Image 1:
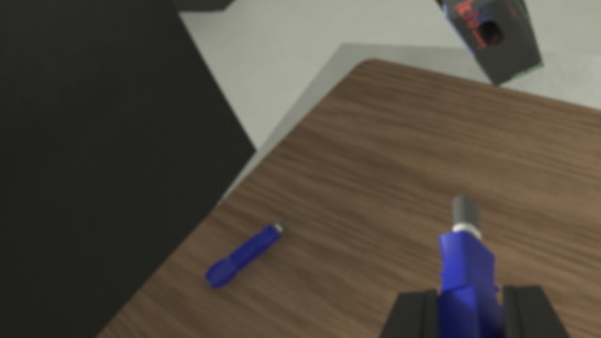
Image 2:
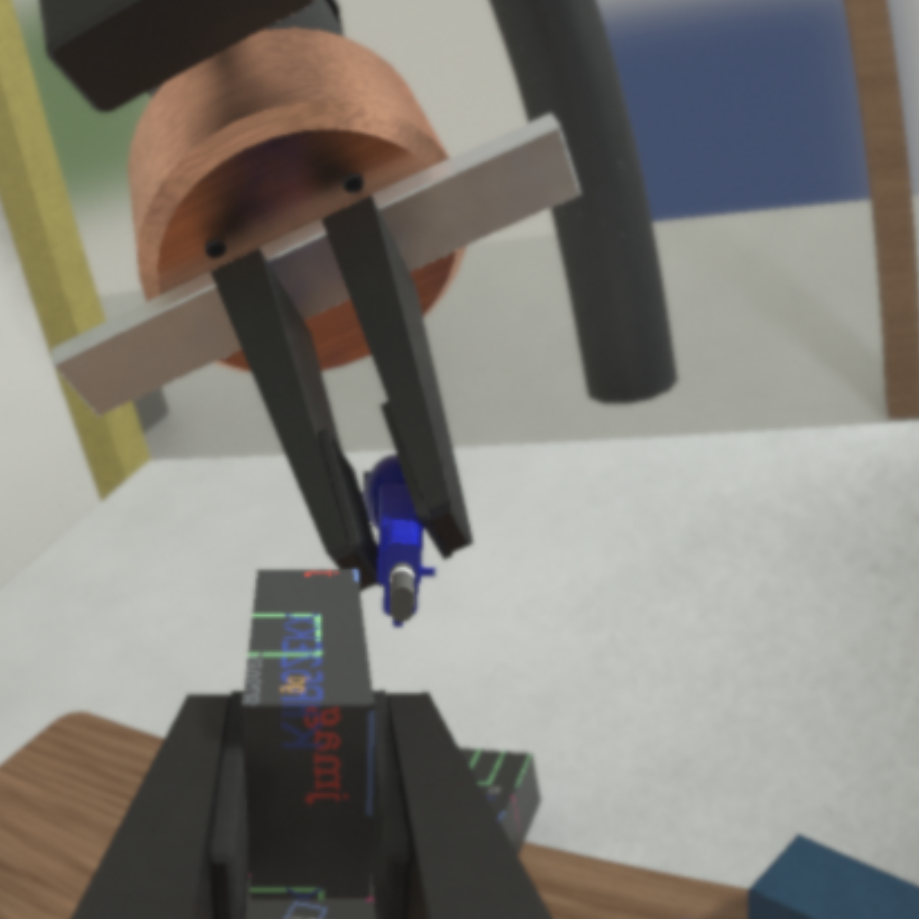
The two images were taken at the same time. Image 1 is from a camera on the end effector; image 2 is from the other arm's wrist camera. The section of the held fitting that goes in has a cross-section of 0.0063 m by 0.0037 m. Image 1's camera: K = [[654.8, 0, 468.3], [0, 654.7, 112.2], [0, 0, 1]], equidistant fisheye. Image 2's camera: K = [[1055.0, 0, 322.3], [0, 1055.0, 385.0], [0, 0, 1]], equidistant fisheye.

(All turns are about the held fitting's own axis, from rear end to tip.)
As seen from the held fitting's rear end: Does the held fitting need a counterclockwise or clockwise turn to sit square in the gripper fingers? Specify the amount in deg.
27° clockwise

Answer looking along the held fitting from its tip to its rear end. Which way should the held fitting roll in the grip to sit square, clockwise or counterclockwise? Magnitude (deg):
27° counterclockwise

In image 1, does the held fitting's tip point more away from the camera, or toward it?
Away

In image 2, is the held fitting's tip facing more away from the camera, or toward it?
Toward

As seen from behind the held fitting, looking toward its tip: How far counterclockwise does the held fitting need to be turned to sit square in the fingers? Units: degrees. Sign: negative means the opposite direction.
-27
